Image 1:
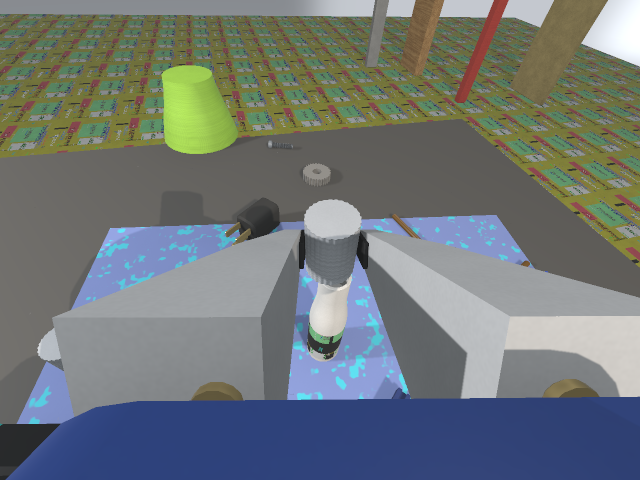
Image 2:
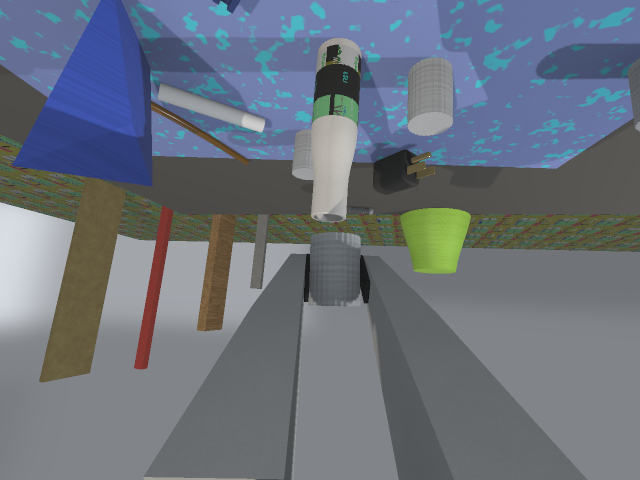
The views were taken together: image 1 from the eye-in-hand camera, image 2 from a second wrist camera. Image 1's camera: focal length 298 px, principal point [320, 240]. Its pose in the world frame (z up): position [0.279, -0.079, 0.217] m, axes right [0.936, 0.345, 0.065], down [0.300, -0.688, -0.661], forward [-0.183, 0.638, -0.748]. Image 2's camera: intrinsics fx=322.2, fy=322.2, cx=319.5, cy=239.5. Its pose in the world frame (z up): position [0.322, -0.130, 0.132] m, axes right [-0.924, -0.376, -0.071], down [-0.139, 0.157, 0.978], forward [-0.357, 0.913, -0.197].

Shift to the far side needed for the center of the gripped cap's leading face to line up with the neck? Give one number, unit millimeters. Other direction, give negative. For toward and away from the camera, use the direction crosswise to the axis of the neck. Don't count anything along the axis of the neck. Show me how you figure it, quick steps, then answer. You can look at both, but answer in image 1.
Image 1: leading end at [329, 264], neck at [335, 276]
Image 2: leading end at [335, 237], neck at [328, 217]
Let g be the gap along the axis, d the offset away from image 1's camera, and s the offset to the right in image 1
s ≈ -3.9 mm
In image 1 it looks 4.8 mm out along the axis: 0.58 g + 0.82 d + 0.02 s = 4.8
In image 2 it looks 9.1 mm out along the axis: 0.96 g + 0.26 d - 0.05 s = 9.1
Solving: g = 9.5 mm, d = -0.8 mm
So: 0.8
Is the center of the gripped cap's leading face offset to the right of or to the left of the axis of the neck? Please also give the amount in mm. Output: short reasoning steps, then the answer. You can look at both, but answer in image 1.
Leading end at [329, 264], neck at [335, 276]
Gap along the axis ≈ 9.4 mm
Pushed straight on, it lands at [327, 275]
Its miss has a component of 7.5 px left
Scale that way ≈ 1.95 px/mm
Offset = 7.5 / 1.95 = 3.8 mm
So: left, 3.8 mm
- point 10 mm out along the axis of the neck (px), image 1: [337, 264]
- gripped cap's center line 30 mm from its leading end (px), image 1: [332, 221]
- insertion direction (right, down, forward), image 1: [-0.07, 0.66, 0.75]
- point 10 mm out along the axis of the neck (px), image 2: [326, 238]
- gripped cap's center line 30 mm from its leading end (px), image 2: [334, 301]
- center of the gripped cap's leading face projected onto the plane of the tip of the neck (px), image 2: [336, 218]
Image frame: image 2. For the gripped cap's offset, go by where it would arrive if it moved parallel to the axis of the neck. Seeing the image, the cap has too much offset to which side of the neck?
The right
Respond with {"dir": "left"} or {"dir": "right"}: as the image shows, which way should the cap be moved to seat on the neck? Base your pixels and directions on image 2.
{"dir": "left"}
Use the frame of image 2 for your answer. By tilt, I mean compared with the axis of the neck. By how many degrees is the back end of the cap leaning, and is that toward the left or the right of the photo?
3°, toward the right.
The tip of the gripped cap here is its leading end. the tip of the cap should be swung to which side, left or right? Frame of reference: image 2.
right
